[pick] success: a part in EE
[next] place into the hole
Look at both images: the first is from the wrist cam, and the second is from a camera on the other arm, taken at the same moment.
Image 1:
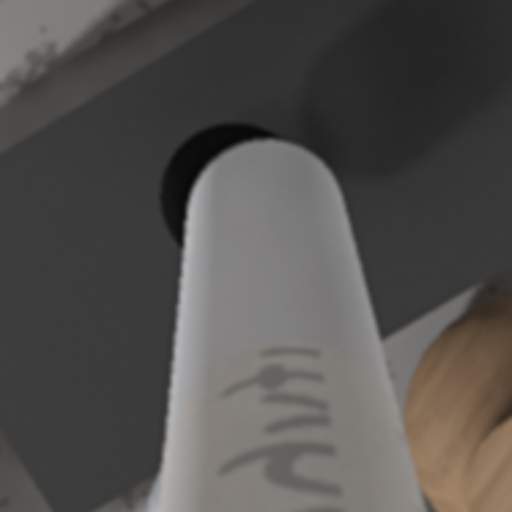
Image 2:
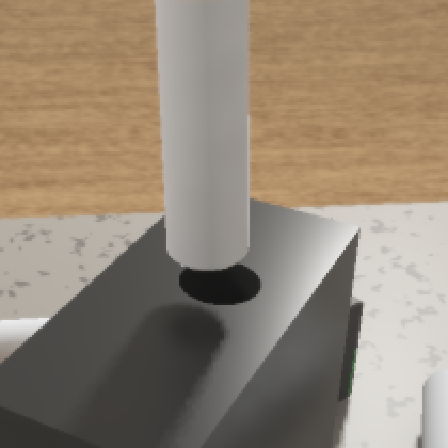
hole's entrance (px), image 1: (234, 196)
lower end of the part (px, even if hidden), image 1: (266, 214)
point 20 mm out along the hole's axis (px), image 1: (220, 252)
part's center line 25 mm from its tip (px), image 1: (272, 296)
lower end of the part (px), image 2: (207, 250)
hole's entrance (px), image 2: (220, 281)
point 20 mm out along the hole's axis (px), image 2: (225, 199)
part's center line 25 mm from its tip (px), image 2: (205, 142)
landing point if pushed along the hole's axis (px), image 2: (205, 289)
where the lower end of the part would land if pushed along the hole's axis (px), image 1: (270, 189)
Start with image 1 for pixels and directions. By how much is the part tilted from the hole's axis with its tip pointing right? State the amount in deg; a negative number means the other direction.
-4
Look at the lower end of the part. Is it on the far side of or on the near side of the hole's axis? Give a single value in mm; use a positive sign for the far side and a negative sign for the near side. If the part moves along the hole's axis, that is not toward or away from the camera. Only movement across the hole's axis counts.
-2
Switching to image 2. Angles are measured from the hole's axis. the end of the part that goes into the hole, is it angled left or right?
right
